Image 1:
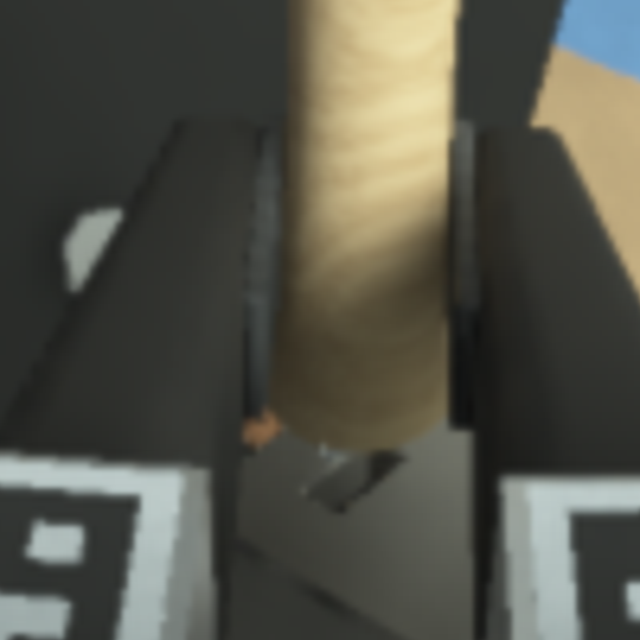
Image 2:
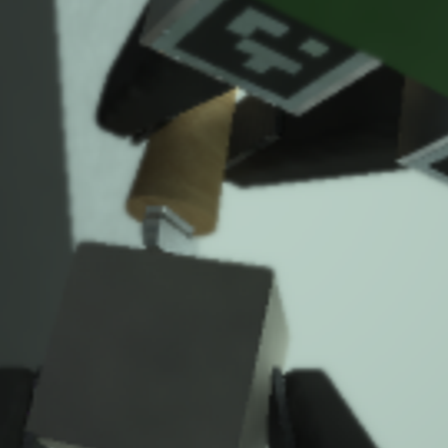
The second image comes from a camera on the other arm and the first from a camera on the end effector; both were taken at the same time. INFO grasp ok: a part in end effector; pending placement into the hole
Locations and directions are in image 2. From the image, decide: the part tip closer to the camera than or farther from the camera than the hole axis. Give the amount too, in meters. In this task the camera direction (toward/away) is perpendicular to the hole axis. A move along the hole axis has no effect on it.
0.0000 m
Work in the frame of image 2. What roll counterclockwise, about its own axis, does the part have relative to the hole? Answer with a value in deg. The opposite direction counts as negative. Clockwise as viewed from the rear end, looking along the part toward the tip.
-22
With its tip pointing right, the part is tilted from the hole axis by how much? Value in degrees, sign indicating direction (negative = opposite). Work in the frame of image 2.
0
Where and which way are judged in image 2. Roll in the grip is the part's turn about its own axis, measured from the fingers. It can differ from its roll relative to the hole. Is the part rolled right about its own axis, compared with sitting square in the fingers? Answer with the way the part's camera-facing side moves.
Yes
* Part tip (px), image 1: (356, 441)
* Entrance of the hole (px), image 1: (355, 473)
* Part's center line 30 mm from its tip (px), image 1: (368, 107)
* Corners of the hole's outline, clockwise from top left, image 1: (303, 490), (370, 436), (406, 455), (339, 511)
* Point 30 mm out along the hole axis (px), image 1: (370, 150)
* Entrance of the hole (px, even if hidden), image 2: (155, 277)
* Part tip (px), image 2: (161, 254)
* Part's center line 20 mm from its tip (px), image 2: (192, 124)
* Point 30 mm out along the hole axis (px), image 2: (203, 85)
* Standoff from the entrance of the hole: 0.0034 m
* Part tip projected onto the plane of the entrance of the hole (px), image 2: (155, 277)
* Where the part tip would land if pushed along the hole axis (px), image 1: (355, 473)
